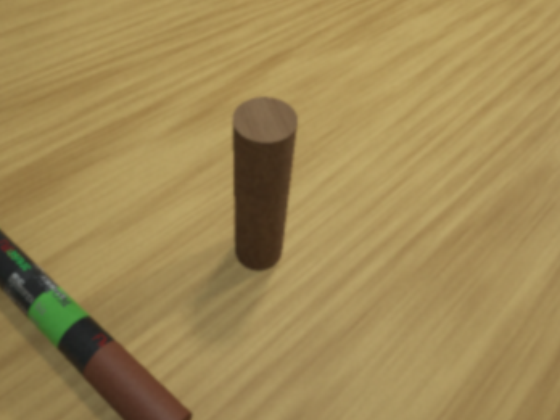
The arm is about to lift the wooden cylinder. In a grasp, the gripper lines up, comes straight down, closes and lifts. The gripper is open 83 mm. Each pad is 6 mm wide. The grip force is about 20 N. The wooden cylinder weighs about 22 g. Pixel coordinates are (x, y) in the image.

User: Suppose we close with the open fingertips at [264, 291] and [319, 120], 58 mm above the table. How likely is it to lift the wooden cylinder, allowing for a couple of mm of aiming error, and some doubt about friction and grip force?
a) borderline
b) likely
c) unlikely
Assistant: c
